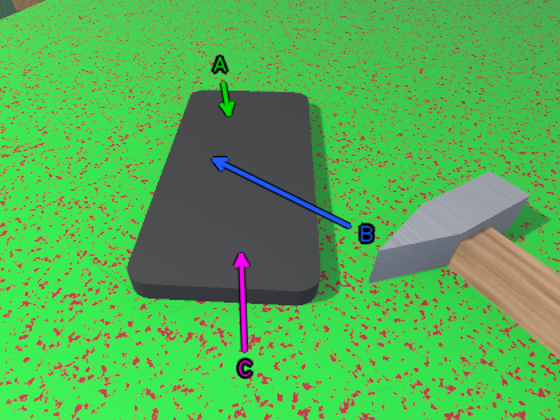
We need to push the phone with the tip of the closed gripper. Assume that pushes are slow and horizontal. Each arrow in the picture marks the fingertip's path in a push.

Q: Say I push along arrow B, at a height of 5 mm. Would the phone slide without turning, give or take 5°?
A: No
